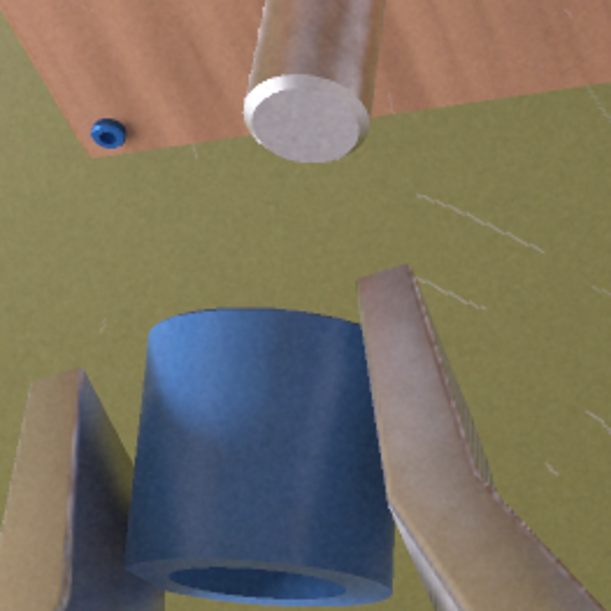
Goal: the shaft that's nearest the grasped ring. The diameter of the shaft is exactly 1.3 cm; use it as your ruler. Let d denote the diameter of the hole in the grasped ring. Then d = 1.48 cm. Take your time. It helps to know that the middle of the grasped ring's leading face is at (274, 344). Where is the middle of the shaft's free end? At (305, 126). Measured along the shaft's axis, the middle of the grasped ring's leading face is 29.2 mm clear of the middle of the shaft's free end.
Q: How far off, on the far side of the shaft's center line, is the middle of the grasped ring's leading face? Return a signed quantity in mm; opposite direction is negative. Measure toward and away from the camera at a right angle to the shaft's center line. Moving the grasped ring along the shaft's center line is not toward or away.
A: -3.7
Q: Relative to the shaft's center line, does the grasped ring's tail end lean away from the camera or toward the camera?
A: Away
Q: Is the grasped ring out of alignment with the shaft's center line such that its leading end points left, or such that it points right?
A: Left
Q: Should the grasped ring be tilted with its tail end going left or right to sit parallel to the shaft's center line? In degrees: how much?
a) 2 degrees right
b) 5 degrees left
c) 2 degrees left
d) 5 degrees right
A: b
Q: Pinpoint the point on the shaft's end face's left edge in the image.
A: (251, 117)
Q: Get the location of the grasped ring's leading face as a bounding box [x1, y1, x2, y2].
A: [148, 306, 400, 378]
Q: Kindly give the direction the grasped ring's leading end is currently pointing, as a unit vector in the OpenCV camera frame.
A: [0.07, -0.87, 0.49]
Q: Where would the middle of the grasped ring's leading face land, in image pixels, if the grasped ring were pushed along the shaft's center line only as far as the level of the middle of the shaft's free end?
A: (314, 102)
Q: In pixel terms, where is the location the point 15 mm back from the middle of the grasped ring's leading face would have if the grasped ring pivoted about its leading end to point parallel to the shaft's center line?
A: (249, 497)
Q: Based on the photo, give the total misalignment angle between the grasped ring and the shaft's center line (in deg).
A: 20 degrees
